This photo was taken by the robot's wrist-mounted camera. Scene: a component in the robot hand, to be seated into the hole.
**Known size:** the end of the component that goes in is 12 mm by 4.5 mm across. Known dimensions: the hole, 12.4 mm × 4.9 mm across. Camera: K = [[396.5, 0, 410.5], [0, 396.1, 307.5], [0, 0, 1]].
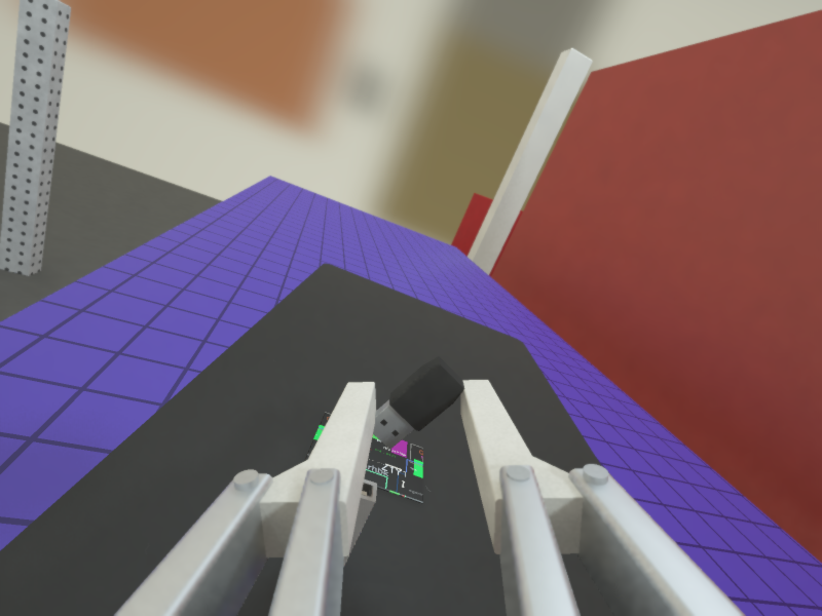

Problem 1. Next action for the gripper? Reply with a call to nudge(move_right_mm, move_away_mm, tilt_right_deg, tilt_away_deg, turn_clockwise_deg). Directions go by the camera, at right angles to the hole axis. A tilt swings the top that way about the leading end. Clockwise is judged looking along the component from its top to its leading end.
nudge(-0.2, -8.5, -24, -7, -4)

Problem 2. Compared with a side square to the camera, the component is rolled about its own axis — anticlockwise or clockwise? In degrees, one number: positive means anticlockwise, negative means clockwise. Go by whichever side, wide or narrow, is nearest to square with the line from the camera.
21
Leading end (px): (377, 434)
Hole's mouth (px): (353, 485)
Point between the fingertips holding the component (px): (418, 398)
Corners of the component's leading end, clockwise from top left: (366, 419), (390, 442), (389, 450), (364, 426)
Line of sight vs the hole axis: 48°
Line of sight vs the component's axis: 64°
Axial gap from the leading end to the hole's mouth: 15.3 mm
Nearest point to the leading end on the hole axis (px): (370, 449)
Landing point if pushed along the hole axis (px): (362, 469)
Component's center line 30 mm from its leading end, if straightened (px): (412, 359)
